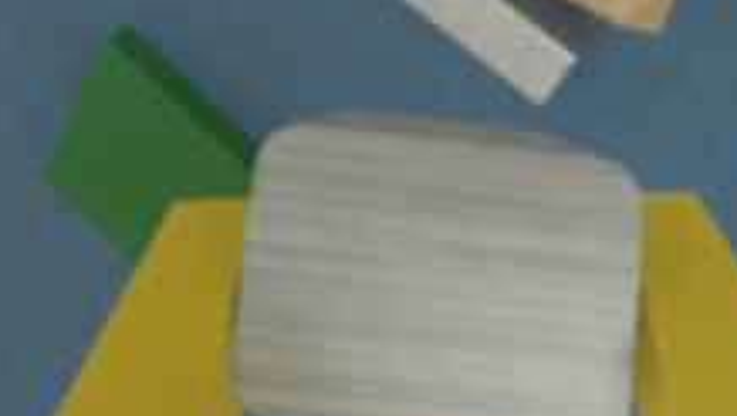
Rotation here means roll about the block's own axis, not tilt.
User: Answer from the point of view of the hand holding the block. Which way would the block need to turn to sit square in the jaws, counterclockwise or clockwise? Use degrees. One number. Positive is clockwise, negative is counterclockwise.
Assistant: -7
